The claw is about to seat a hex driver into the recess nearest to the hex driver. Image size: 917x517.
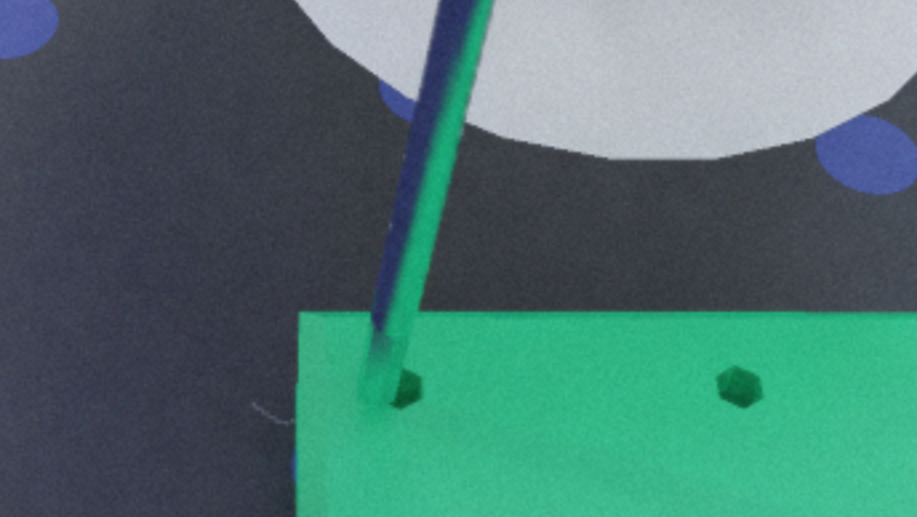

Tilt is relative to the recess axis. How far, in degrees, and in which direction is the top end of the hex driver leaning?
4.5° to the right

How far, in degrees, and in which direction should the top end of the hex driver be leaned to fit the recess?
4.5° to the left

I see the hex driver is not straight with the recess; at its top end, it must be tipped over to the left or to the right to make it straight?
It must be tipped to the left.

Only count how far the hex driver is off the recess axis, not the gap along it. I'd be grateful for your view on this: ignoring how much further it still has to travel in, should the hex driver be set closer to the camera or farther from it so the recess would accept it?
farther

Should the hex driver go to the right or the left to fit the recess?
It should go to the right.

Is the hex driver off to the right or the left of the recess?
It's off to the left.

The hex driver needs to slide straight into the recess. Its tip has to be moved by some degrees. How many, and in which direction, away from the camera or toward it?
2.5 degrees, toward the camera.
